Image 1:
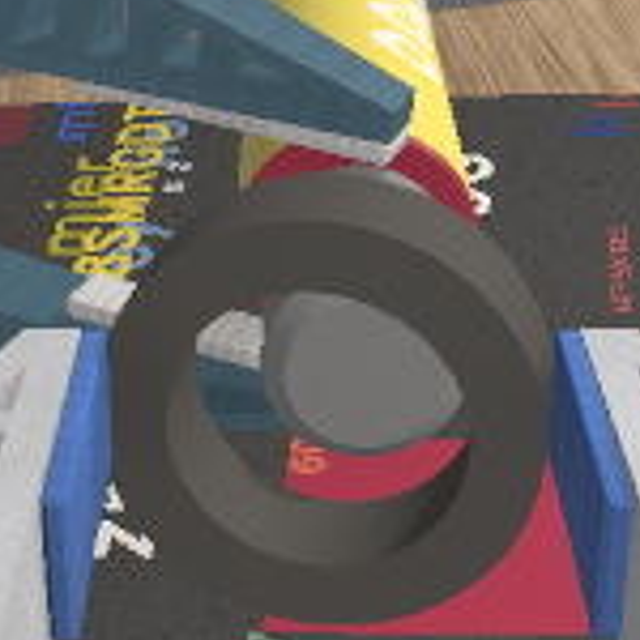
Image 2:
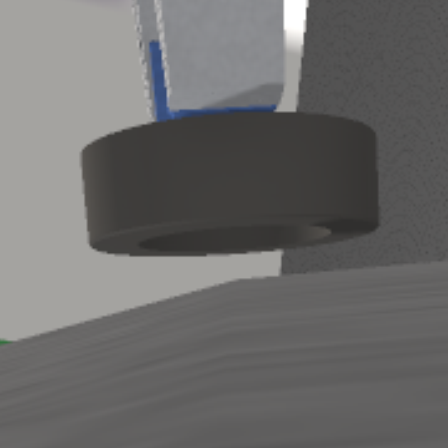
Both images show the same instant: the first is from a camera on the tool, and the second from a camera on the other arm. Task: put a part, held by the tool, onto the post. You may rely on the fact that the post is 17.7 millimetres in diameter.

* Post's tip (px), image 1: (366, 375)
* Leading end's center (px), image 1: (337, 375)
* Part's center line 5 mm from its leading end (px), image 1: (327, 404)
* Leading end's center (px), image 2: (234, 239)
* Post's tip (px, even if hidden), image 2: (276, 318)
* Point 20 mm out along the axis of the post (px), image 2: (260, 152)
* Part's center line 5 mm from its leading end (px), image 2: (231, 194)
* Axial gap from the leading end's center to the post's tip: 9.0 mm
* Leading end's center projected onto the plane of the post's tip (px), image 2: (242, 316)
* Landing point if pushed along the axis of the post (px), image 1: (335, 326)

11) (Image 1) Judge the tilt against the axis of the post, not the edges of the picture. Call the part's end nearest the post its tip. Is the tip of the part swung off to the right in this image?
Yes.

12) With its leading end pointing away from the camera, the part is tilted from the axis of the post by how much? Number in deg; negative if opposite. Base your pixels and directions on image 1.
0

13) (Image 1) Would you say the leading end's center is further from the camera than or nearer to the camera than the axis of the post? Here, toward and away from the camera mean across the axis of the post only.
Nearer

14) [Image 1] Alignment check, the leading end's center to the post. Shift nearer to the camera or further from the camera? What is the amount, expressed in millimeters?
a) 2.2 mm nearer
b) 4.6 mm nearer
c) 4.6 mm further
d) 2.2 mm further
c

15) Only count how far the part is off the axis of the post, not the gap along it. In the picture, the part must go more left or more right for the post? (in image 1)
More right

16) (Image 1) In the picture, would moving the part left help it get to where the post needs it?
No
